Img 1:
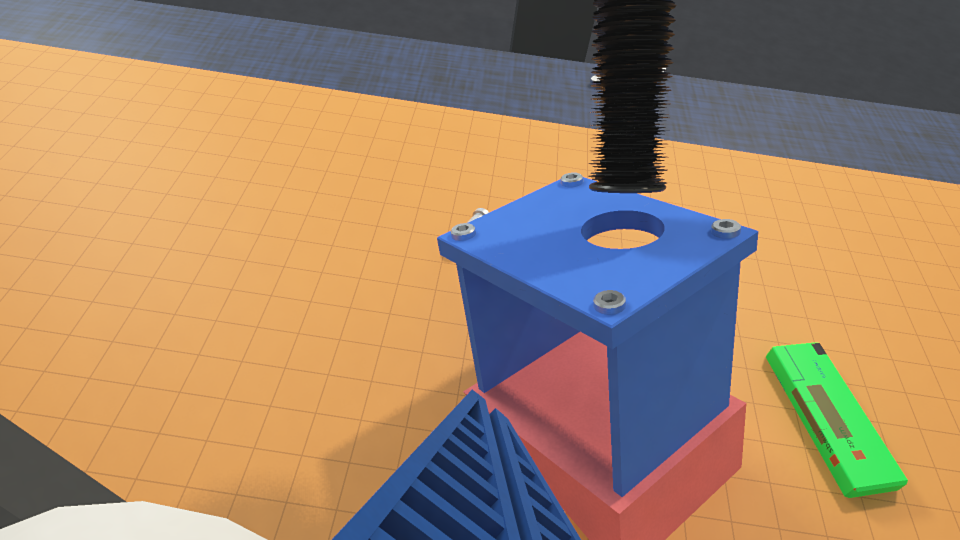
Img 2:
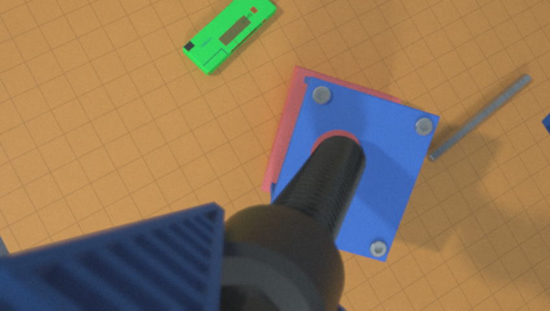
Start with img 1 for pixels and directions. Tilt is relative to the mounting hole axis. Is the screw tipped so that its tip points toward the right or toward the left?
Its tip points toward the left.
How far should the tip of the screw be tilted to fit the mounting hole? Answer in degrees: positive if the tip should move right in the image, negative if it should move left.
+3°
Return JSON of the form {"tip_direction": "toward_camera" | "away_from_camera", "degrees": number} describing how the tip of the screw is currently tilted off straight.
{"tip_direction": "toward_camera", "degrees": 19}
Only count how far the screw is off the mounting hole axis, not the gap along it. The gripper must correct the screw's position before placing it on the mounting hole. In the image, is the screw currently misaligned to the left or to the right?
To the right
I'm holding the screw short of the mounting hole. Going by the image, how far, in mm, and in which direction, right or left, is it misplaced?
1.4 mm, right
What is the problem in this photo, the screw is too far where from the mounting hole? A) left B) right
B
